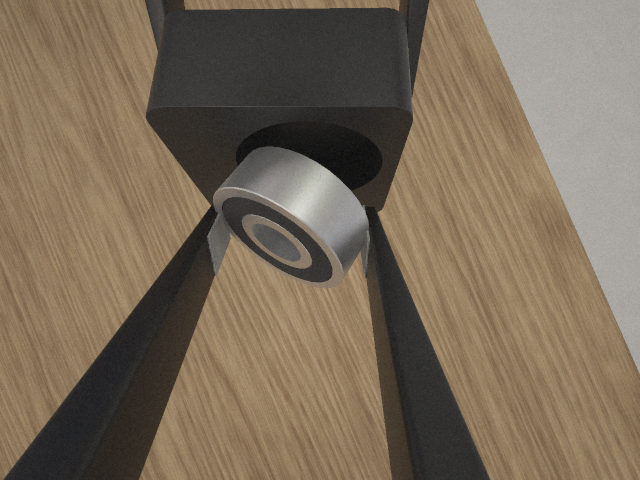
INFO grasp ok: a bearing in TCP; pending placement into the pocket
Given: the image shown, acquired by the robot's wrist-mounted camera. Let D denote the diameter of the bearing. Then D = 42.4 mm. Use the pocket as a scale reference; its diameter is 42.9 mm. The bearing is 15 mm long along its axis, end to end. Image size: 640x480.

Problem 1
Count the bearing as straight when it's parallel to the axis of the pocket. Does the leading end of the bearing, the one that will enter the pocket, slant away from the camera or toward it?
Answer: away
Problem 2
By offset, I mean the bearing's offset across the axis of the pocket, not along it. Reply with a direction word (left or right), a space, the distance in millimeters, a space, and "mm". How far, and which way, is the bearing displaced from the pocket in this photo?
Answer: left 1.1 mm
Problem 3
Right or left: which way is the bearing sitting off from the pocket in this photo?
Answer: left
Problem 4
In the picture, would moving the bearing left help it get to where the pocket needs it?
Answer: No
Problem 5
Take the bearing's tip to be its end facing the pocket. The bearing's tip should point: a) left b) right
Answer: a
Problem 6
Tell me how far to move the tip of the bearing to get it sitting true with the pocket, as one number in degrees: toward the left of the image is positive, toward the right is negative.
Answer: 29.3°
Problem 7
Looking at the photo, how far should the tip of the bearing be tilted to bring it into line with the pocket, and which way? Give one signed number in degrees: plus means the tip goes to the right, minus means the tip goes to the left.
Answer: -29.3°
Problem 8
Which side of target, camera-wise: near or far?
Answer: Far.
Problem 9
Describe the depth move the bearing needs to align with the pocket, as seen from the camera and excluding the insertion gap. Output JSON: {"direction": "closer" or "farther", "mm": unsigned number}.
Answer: {"direction": "closer", "mm": 3.2}
